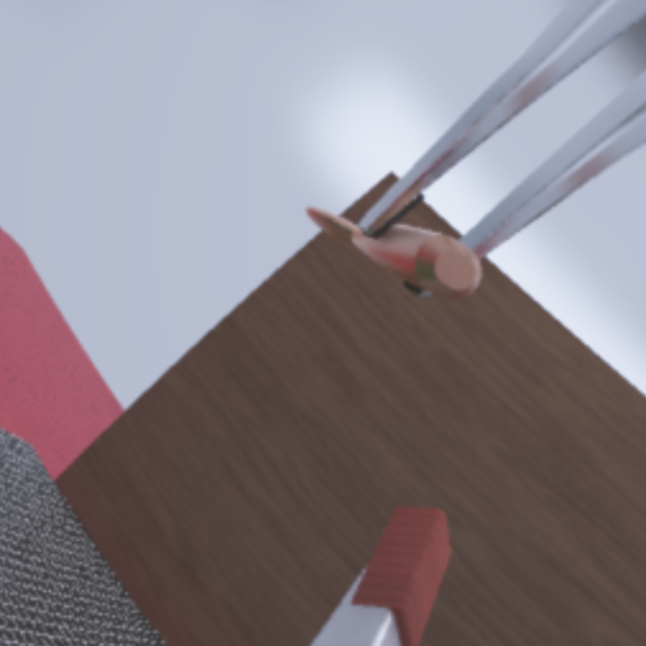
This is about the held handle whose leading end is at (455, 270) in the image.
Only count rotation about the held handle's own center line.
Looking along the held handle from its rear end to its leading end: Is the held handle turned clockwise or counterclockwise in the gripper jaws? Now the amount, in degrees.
Clockwise, 18°
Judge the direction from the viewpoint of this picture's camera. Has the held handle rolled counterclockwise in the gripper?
Yes
